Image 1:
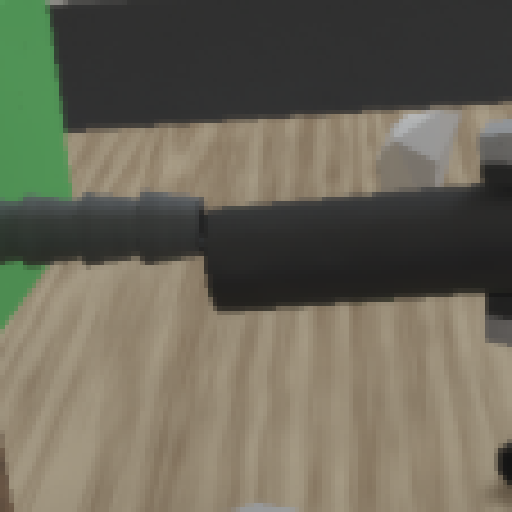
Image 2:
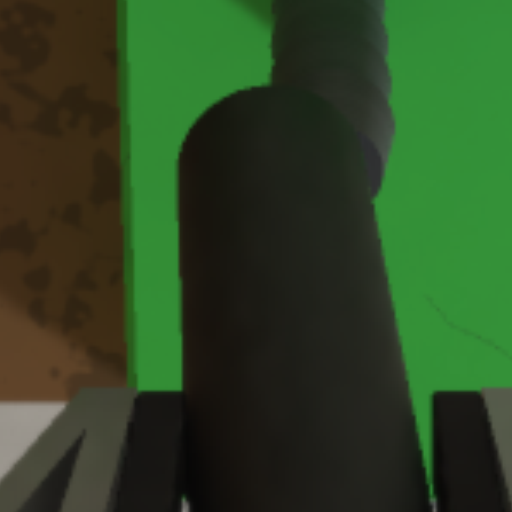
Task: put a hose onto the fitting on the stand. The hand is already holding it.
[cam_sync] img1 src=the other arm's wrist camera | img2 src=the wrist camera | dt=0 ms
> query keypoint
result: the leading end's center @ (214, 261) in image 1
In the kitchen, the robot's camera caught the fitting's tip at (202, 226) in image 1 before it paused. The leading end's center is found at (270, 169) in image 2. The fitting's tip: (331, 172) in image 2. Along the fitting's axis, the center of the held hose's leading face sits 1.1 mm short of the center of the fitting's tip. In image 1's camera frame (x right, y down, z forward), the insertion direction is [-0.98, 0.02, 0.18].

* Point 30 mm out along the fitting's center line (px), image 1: (491, 218)
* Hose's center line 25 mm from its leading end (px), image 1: (452, 241)
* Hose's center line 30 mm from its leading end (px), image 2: (301, 446)
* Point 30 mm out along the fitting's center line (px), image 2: (337, 447)
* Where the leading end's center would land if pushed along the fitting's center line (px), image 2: (271, 161)
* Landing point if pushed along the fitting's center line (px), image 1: (204, 261)
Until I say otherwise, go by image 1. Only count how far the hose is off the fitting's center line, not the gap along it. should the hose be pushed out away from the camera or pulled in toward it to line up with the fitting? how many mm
pulled in toward the camera, 1 mm
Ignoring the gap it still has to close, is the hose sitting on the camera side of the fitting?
No
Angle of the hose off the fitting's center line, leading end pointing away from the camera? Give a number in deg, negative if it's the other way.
1
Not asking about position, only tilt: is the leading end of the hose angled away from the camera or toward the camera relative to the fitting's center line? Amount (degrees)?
Away, 1 degree
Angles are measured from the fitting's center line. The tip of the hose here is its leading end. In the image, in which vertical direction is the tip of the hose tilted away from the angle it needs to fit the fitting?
Down
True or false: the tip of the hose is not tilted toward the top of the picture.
True
